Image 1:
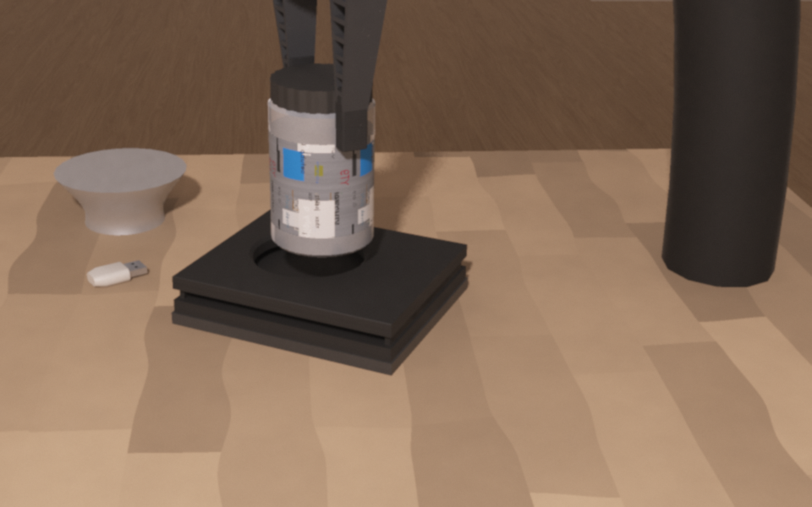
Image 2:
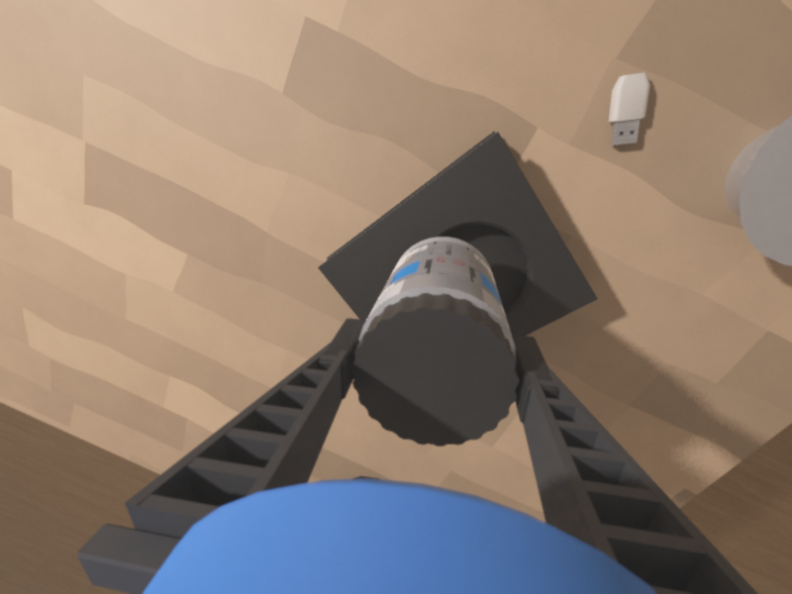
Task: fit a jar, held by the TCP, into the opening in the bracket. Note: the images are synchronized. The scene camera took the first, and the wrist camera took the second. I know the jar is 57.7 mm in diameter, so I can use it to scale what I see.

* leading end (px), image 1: [322, 237]
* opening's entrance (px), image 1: [309, 252]
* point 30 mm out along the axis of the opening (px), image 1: [308, 204]
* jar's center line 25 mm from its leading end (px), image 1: [322, 196]
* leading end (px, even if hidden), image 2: [441, 285]
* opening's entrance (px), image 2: [473, 278]
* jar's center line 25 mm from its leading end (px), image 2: [440, 302]
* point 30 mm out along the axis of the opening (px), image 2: [477, 296]
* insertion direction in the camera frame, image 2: [0.15, -0.38, 0.91]
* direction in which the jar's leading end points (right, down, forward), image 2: [0.16, -0.38, 0.91]
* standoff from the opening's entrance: 17.0 mm
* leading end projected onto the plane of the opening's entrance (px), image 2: [442, 275]
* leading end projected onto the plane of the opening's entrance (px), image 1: [322, 264]
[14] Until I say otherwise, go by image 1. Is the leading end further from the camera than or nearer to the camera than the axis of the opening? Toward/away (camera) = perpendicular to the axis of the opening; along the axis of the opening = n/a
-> nearer
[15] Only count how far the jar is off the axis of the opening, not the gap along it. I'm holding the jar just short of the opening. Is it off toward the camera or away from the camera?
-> It's off toward the camera.
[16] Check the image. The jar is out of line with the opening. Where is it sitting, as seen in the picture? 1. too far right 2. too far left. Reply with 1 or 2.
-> 1
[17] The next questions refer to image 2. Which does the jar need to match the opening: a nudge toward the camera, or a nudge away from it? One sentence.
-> It needs a nudge away from the camera.
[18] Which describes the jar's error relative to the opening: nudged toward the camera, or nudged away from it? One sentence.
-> It's nudged toward the camera.
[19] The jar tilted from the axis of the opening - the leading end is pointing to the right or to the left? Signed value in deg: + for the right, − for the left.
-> 0
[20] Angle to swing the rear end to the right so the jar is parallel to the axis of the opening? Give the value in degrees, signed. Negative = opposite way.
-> 0
